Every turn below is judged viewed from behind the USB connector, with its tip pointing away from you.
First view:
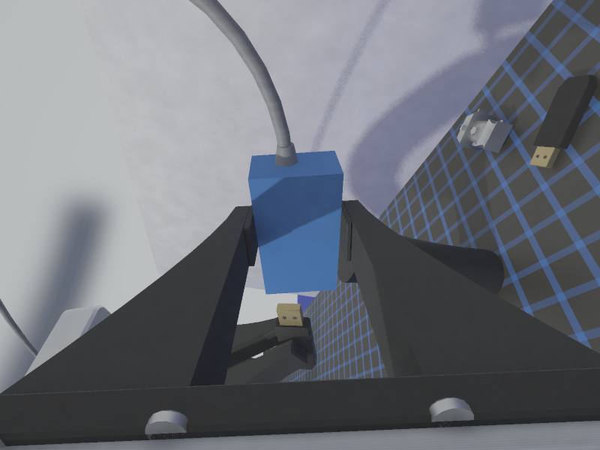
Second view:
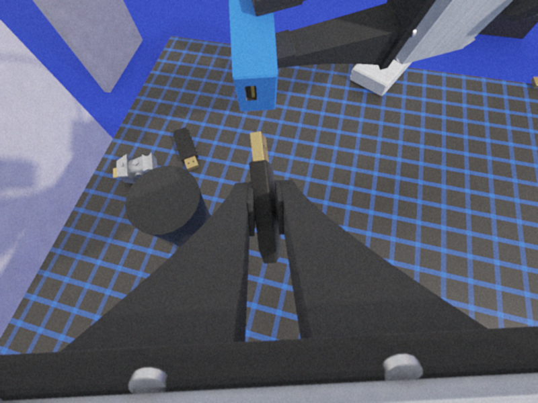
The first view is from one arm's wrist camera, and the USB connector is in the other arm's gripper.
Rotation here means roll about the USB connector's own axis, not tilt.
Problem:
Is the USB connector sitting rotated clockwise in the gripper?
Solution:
No
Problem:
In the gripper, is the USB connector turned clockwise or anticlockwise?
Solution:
Anticlockwise
